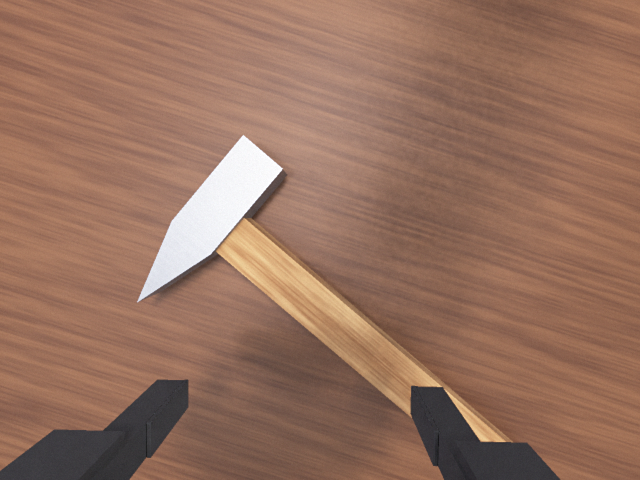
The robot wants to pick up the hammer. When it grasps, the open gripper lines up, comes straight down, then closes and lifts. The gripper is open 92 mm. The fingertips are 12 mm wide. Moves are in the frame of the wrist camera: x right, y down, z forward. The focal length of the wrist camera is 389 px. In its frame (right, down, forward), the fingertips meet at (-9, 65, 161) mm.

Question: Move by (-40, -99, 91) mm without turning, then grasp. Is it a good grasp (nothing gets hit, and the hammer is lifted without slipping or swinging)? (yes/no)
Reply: no

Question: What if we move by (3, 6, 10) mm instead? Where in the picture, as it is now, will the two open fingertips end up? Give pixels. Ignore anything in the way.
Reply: (203, 398) and (411, 403)

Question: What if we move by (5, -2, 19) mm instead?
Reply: (213, 373) and (412, 378)
